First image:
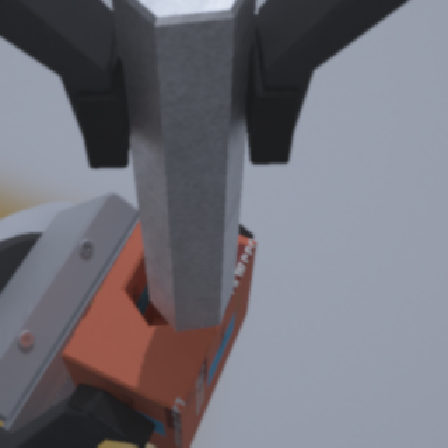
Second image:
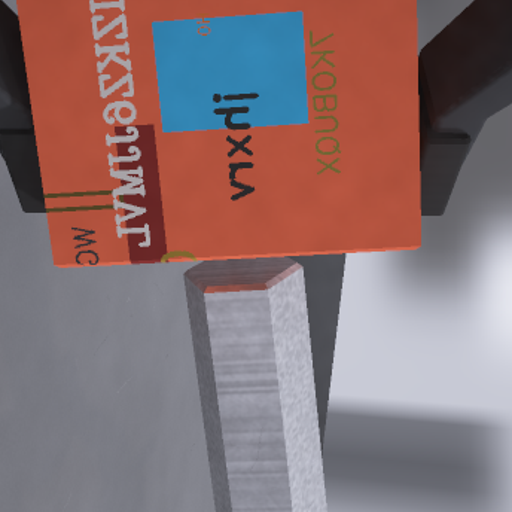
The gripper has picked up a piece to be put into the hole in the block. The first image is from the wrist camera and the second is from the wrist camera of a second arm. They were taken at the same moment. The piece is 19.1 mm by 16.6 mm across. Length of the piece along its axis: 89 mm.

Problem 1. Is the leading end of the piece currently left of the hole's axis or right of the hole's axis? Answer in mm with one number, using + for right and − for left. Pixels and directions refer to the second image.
-3.4
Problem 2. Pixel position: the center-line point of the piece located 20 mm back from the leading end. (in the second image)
[255, 381]
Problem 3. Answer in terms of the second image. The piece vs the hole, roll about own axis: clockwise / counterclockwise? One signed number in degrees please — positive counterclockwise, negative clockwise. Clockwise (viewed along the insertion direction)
4
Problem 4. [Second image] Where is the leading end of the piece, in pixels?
[241, 266]
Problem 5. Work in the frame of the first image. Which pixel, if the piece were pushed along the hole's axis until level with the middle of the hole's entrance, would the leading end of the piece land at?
[192, 312]
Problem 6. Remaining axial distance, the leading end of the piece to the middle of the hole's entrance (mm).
10.1 mm
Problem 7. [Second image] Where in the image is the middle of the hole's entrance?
[261, 220]
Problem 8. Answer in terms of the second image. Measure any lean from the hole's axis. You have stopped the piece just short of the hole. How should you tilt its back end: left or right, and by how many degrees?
Left, 2°
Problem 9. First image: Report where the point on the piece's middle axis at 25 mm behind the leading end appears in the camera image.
[191, 237]
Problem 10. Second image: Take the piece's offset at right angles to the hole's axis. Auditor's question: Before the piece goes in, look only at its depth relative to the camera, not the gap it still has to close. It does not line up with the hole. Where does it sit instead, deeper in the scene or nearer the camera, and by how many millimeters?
Deeper in the scene, 8.3 mm
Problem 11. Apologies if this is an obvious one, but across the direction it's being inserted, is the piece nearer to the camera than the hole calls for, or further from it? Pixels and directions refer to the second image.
further
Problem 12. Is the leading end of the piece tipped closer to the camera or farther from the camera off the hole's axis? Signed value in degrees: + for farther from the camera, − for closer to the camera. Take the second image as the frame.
1
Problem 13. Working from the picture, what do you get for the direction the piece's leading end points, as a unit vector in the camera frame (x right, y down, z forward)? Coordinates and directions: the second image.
[-0.11, -0.97, -0.21]
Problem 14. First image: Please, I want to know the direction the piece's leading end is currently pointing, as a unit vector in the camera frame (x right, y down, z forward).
[0.00, 0.66, 0.76]
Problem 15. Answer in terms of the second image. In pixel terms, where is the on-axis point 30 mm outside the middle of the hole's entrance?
[274, 407]
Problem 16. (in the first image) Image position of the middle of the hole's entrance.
[169, 284]
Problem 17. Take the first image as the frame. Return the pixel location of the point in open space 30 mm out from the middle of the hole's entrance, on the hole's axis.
[164, 223]
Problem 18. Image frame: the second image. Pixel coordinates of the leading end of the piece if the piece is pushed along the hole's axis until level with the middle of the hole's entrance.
[237, 205]
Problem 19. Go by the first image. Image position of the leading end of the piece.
[192, 295]
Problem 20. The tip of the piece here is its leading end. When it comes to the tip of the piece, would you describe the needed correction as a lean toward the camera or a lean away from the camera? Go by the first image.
Away
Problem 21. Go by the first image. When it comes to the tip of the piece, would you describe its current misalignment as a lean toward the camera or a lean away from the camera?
Toward
